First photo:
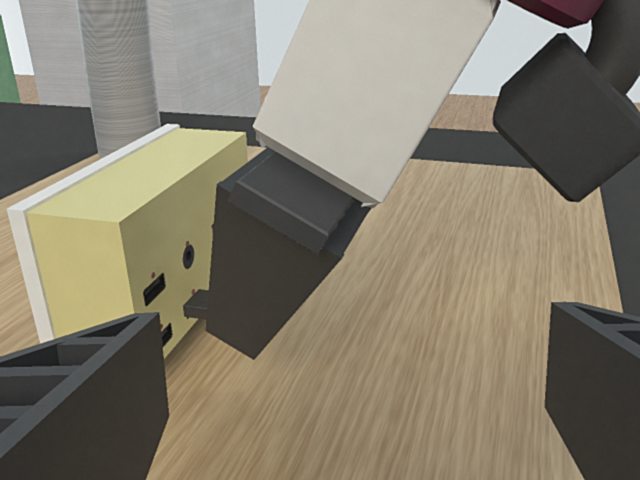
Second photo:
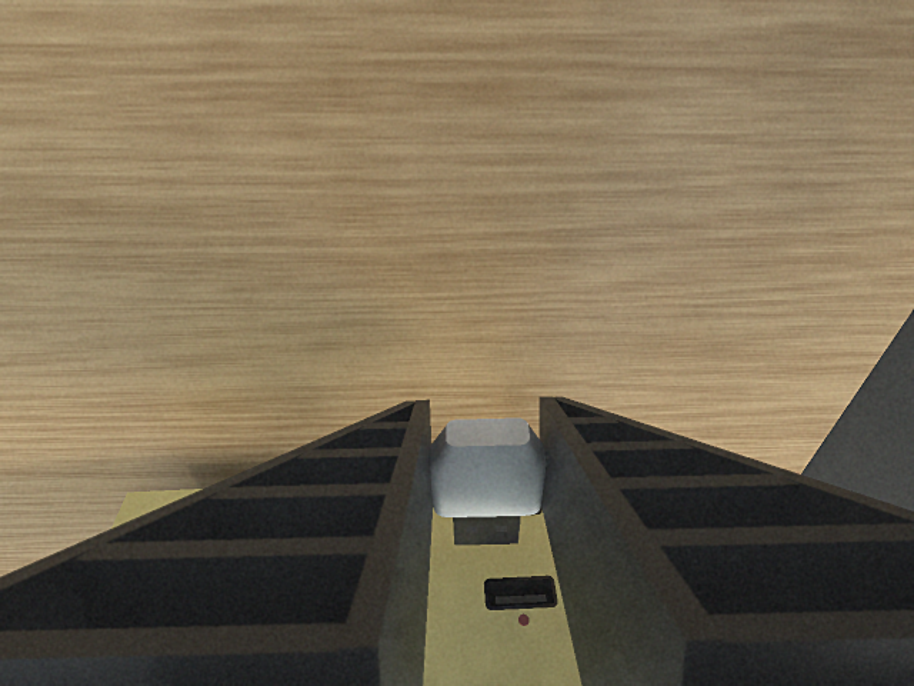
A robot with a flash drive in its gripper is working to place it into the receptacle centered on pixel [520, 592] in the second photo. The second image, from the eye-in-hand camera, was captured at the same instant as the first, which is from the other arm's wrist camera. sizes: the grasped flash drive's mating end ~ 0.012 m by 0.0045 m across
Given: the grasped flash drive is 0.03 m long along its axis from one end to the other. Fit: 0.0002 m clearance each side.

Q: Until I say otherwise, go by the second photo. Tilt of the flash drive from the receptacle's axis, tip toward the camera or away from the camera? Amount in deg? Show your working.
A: If it were straight, the flash drive would be seen about 30° from end-on
It's seen about 30° from end-on
Its rear end leans 30 - 30 = 0°
=> 0°
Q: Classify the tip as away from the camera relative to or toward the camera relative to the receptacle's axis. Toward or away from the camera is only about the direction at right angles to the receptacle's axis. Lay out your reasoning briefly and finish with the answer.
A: The second photo: tip at [485, 534], receptacle at [520, 592]
The first photo: tip at [191, 302], receptacle at [154, 289]
Let g be the gap along the axis, d the offset away from the second photo's camera, and s the offset to the right in the second photo
s ≈ -7.2 mm
In the second photo it looks 9.1 mm out along the axis: 0.43 g + 0.9 d + 0.06 s = 9.1
In the first photo it looks 12.4 mm out along the axis: 0.88 g + 0.19 d - 0.44 s = 12.4
Solving: g = 9.1 mm, d = 6.2 mm
=> away
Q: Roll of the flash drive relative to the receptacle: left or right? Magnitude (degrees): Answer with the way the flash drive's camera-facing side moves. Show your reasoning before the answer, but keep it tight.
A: Across its tip, its midline runs from [454, 535] to [517, 533]
Matched to the receptacle, that would run from [454, 535] to [517, 532]
So it's rolled about 2° left
=> 2° left
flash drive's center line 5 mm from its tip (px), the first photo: [204, 304]
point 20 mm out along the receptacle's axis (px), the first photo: [211, 296]
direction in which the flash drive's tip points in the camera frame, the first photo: [-0.96, -0.10, 0.25]
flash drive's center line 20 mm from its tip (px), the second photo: [486, 470]
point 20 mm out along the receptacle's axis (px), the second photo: [526, 537]
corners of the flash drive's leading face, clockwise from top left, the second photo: [454, 524], [516, 522], [518, 544], [454, 546]
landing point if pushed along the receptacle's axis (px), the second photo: [485, 558]
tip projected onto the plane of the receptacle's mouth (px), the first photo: [166, 299]
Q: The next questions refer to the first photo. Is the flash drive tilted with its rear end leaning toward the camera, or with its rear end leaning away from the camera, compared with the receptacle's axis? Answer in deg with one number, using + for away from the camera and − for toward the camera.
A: 0
